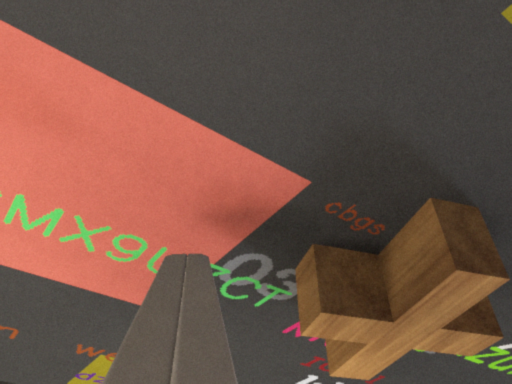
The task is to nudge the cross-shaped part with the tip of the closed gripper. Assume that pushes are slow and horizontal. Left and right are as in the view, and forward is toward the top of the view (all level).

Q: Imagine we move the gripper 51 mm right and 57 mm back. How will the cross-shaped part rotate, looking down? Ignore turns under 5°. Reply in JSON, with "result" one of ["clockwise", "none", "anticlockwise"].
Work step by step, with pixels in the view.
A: The push goes from (188, 257) to (342, 341).
In the view, it goes mostly right.
The center of mass is at (395, 301). Projected to the push's height, it's at (400, 324).
The push's line passes below the center of mass.
Pushing right, below the center of mass, turns it counterclockwise.
Answer: {"result": "anticlockwise"}

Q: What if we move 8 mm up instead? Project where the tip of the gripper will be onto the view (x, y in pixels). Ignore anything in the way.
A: (185, 282)
